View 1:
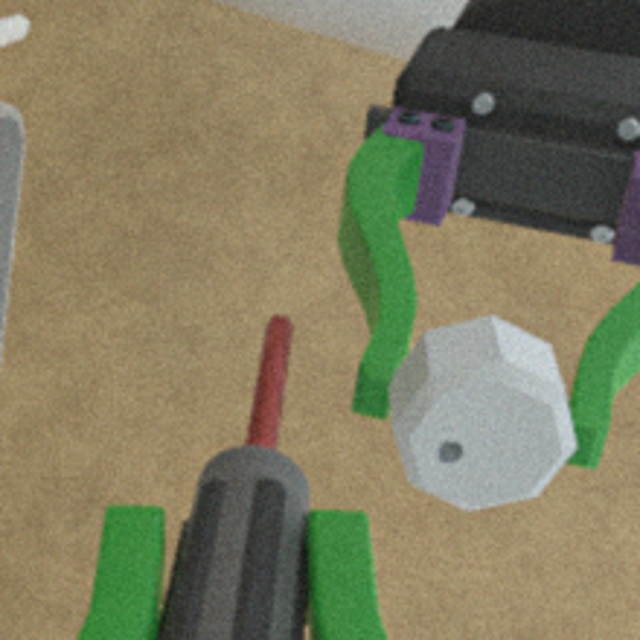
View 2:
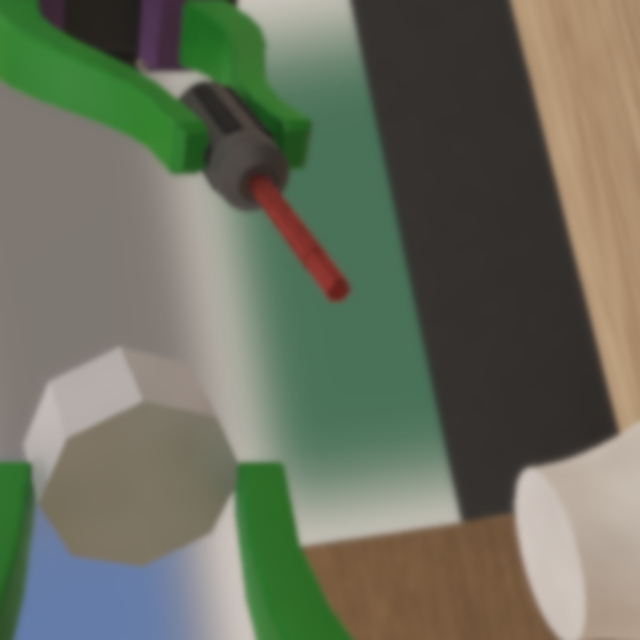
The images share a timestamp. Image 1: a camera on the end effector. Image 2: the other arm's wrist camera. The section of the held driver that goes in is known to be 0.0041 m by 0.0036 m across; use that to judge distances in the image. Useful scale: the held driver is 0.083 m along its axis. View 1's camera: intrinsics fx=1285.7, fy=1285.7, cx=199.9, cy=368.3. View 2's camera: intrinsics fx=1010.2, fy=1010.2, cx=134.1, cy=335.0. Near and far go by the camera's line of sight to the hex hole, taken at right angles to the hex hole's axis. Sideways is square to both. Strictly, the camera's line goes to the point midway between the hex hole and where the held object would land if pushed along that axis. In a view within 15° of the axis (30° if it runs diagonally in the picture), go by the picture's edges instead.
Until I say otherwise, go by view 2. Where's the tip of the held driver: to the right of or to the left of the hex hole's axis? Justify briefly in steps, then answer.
Tip at (338, 291), hex hole at (150, 427)
Gap along the axis ≈ 0.5 mm
Pushed straight in, it lands at (340, 293)
Its miss has a component of 231.6 px to the right
Scale that way ≈ 6.72 px/mm
Offset = 231.6 / 6.72 = 34.5 mm
=> right
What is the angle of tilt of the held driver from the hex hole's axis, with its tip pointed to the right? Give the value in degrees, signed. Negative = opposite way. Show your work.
Tip at (338, 291)
50 mm back along its center line: (244, 164)
If it were straight, that would be at (232, 169)
The difference has a component of 13.1 px to the right
At about 5.35 px/mm, that's 13.1 / 5.35 = 2.4 mm
Its back end leans asin(2.4 / 50) = 3° that way, so its tip points to the left
=> -3
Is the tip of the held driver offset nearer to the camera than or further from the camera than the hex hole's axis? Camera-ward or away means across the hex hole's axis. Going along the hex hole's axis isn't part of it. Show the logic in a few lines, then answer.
View 2: tip at (338, 291), hex hole at (150, 427)
View 1: tip at (280, 324), hex hole at (450, 452)
Let g be the gap along the axis, d the offset away from view 2's camera, and s the offset to the right in view 2
s ≈ 34.5 mm
In view 2 it looks 7.3 mm out along the axis: 0.62 g - 0.77 d + 0.14 s = 7.3
In view 1 it looks -21.9 mm out along the axis: 0.57 g + 0.57 d - 0.6 s = -21.9
Solving: g = 0.6 mm, d = -2.7 mm
=> nearer
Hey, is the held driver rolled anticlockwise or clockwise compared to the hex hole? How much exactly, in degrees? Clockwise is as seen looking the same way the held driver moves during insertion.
anticlockwise, 4 degrees
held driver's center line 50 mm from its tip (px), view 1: (248, 524)
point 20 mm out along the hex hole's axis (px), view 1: (462, 531)
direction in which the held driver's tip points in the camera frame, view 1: [0.13, -0.49, 0.86]
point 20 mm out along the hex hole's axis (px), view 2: (121, 359)
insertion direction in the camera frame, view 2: [0.23, 0.50, -0.84]
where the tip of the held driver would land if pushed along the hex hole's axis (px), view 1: (280, 323)
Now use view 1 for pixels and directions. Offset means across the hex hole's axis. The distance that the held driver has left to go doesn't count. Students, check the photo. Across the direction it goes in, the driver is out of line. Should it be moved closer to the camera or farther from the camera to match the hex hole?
Farther
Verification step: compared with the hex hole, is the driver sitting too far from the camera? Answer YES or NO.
NO
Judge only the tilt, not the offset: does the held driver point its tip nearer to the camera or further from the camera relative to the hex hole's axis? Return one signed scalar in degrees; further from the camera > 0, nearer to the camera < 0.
+1
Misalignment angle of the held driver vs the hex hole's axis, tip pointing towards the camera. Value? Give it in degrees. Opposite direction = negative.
-1
